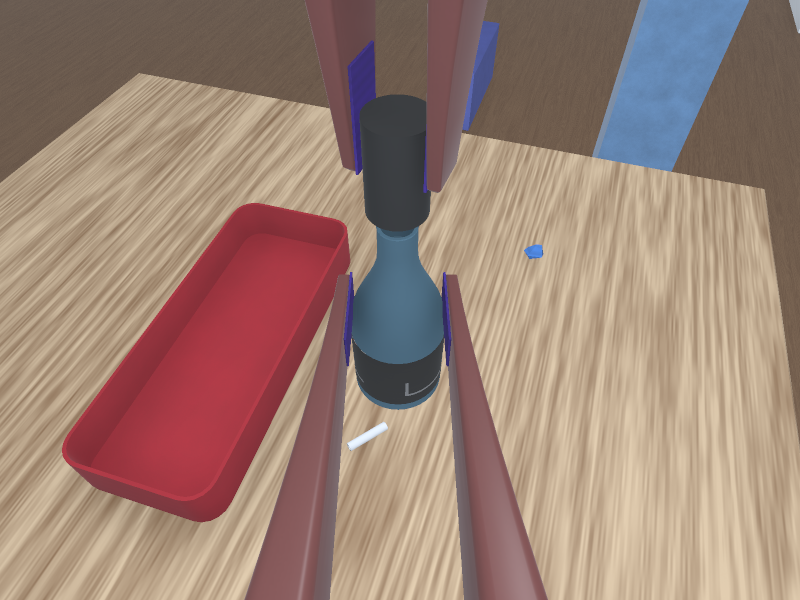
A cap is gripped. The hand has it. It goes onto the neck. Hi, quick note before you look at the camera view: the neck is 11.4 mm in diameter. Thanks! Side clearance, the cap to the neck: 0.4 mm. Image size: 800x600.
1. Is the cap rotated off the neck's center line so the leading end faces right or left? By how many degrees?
0 deg
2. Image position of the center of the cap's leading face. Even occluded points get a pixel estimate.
(397, 209)
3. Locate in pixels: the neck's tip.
(397, 225)
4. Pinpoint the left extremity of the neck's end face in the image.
(376, 225)
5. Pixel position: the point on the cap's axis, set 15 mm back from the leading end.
(397, 162)
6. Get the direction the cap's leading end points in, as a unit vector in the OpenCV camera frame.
[0.00, 0.63, 0.77]
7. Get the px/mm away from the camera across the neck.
2.6
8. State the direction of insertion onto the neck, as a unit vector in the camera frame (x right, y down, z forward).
[0.00, 0.63, 0.77]
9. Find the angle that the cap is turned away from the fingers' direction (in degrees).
0
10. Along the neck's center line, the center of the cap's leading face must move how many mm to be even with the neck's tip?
5.6 mm
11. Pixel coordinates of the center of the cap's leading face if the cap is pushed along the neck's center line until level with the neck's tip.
(397, 225)
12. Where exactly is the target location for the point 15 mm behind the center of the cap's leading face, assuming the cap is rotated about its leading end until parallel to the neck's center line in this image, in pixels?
(397, 162)
